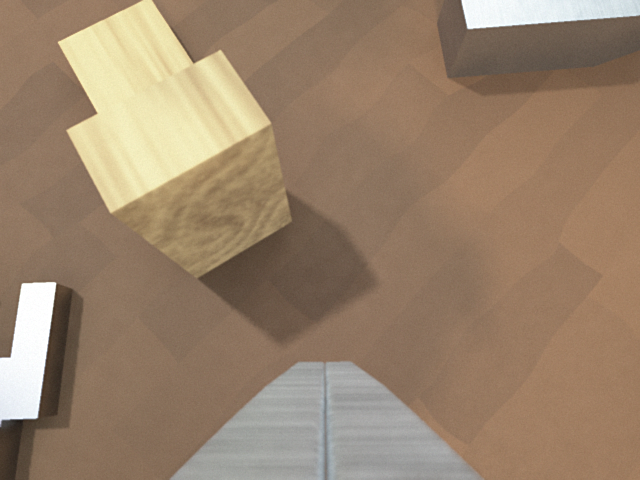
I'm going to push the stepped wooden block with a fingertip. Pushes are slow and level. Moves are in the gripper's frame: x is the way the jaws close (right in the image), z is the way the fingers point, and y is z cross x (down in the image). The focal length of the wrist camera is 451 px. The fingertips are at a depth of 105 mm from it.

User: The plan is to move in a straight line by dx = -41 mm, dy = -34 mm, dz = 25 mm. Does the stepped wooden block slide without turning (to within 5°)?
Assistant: No.

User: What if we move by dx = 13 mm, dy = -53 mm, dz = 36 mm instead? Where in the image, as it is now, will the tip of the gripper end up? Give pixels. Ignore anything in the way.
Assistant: [370, 130]
